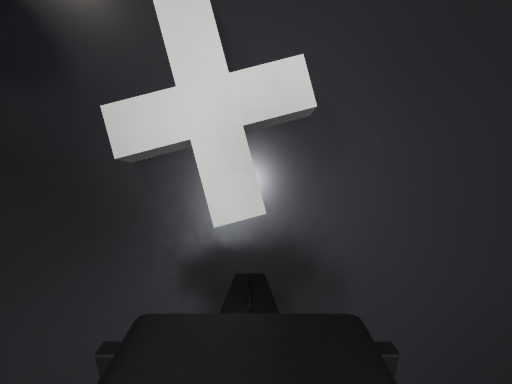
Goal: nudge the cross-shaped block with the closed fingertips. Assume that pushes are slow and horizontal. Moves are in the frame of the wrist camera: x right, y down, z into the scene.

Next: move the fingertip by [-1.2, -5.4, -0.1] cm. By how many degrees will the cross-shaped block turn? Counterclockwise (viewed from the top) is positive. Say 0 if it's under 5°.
0

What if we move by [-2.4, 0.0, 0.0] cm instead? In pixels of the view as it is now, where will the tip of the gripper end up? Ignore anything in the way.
[205, 281]
